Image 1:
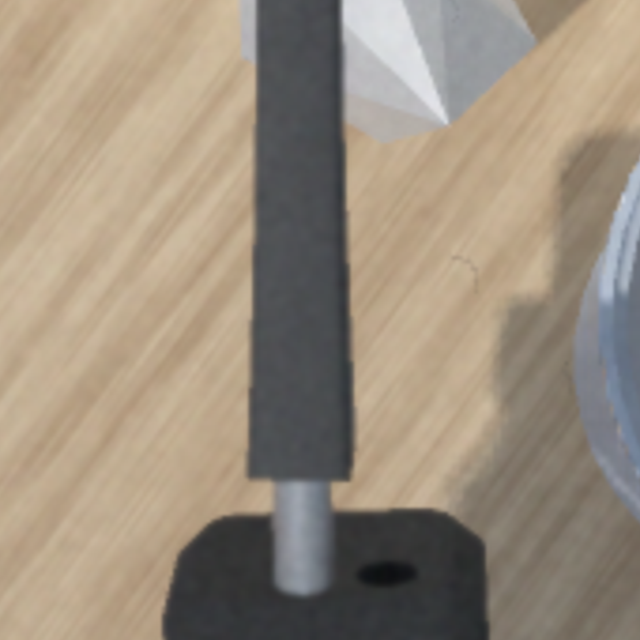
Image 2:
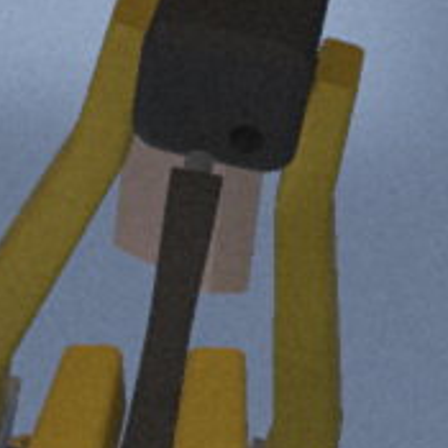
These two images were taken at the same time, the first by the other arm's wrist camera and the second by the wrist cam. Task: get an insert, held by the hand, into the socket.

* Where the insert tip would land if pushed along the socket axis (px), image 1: (304, 601)
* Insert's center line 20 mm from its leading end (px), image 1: (301, 269)
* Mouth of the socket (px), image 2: (246, 139)
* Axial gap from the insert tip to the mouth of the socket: 1.2 mm
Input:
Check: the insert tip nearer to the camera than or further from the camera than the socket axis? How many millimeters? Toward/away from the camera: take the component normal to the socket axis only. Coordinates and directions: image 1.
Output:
3.4 mm nearer
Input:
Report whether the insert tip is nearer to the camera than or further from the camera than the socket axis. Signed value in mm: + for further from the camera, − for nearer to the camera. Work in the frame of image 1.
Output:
-3.4
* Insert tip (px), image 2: (199, 161)
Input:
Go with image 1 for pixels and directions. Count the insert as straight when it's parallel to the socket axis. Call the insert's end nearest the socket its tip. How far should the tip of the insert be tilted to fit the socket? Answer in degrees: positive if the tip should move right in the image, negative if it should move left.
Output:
+3.5°
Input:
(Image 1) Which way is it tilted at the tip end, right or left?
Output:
left
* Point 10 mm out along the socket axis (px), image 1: (378, 426)
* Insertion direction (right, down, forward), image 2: [0.05, -0.59, 0.81]
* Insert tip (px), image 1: (303, 583)
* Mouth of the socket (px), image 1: (387, 573)
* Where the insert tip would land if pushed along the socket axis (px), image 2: (201, 156)
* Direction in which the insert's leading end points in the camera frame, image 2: [-0.01, -0.59, 0.81]
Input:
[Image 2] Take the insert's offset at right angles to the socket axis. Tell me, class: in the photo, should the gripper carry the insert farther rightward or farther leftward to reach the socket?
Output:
It should carry it farther rightward.
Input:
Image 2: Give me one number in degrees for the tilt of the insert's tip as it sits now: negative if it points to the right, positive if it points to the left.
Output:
+3.4°
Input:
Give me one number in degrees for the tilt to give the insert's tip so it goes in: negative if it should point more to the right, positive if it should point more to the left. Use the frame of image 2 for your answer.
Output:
-3.4°
